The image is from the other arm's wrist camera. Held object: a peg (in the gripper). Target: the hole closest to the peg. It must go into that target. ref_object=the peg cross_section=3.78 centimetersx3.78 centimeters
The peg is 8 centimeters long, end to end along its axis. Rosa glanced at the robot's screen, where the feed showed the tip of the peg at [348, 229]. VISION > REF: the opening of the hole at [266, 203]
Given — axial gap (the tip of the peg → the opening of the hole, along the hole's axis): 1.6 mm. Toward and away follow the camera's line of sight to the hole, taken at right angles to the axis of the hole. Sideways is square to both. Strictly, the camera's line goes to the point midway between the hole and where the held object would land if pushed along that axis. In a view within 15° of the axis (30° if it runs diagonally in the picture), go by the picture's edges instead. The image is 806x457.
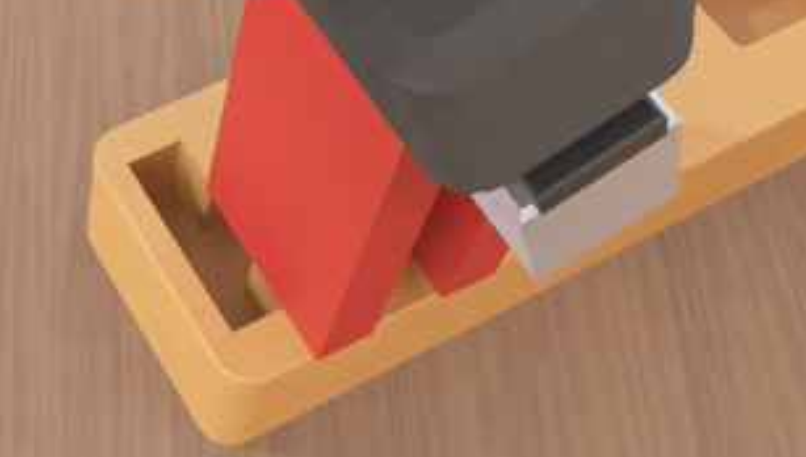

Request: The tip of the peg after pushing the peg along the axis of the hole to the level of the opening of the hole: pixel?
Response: [346, 233]

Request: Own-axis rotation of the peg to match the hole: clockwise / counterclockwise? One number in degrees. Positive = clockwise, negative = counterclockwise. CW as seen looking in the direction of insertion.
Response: 0

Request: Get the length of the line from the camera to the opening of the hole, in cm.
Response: 29.5 cm

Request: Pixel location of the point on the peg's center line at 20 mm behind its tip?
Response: [368, 176]

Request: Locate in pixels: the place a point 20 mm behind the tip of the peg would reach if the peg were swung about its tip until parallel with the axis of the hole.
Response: [368, 176]

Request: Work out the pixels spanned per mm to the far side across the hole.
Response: 4.7
